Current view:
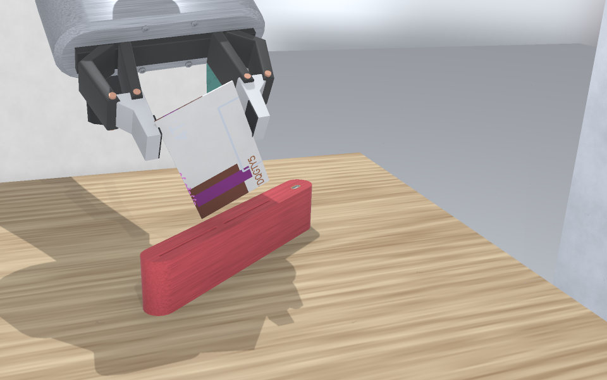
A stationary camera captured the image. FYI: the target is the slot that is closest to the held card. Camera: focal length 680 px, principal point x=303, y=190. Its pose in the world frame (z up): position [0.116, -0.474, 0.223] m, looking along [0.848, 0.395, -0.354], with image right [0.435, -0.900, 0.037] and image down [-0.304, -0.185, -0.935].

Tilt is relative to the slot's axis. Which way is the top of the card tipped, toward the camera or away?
toward
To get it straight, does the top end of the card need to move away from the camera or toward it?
Away
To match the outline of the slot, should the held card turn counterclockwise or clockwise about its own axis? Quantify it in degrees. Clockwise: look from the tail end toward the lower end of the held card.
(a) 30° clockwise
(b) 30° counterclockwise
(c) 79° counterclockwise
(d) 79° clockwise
b
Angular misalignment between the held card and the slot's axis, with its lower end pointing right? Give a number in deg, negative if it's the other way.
17
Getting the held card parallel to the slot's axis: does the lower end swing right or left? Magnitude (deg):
17° left
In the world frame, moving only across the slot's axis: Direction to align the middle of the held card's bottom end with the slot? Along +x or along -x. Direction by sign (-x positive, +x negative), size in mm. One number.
-12.2
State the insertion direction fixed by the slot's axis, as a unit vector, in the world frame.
[0.00, 0.00, -1.00]
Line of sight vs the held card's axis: 49°
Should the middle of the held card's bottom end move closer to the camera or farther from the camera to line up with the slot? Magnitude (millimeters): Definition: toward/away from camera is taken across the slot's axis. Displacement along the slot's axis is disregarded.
9.1 mm farther
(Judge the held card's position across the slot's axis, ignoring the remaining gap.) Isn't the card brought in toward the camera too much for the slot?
Yes
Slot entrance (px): x=248, y=211
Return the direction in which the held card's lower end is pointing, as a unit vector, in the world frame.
[0.45, -0.07, -0.89]
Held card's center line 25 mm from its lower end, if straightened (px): x=235, y=165
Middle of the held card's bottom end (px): x=235, y=199
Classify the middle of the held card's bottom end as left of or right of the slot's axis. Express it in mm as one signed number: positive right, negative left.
-8.5
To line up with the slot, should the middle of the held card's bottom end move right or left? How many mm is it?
8.5 mm right
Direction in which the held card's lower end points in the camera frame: [0.23, 0.71, 0.67]
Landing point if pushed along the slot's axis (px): x=235, y=216
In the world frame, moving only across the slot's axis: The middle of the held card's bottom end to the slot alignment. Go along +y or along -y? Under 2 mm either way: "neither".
-y
